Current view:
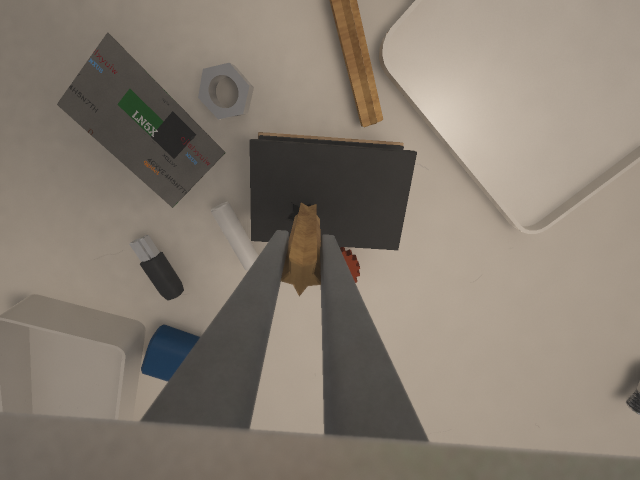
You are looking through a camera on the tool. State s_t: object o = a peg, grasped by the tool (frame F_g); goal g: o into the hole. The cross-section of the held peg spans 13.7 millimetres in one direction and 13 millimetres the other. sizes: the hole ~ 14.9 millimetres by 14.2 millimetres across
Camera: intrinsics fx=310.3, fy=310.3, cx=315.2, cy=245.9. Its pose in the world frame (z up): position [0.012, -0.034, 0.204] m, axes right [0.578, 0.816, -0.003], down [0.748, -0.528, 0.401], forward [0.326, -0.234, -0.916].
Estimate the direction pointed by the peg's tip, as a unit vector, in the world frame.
[0.05, -0.04, -1.00]

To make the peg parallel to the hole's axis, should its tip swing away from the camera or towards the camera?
towards

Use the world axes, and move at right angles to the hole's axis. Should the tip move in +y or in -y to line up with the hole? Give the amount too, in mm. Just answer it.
5 mm -y

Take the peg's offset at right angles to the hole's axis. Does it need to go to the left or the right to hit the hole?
left

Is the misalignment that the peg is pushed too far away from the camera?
No

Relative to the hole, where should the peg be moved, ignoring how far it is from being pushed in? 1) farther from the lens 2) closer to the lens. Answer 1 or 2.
1

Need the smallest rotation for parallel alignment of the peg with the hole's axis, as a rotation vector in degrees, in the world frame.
[2, 3, 0]

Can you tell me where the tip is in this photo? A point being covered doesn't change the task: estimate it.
(307, 213)

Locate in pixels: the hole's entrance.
(300, 215)

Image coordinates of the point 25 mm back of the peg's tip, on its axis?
(306, 226)

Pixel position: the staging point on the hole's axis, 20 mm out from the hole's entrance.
(298, 228)

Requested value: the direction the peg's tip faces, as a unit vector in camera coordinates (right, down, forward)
[0.00, -0.34, 0.94]

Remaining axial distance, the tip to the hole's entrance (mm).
3 mm

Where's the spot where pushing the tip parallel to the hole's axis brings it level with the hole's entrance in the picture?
(307, 211)

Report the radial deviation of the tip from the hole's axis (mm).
5
